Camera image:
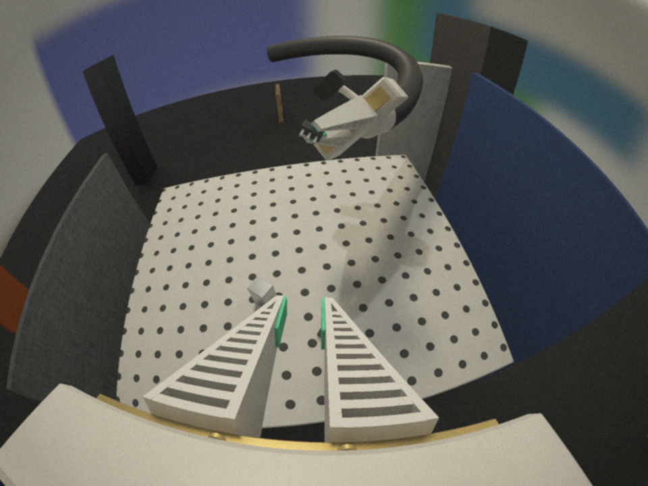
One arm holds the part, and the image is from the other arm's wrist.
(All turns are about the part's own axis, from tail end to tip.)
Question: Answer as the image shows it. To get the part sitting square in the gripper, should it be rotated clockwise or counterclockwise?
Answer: clockwise
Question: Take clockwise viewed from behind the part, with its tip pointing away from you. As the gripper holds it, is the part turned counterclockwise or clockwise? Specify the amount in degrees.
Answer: 11° clockwise
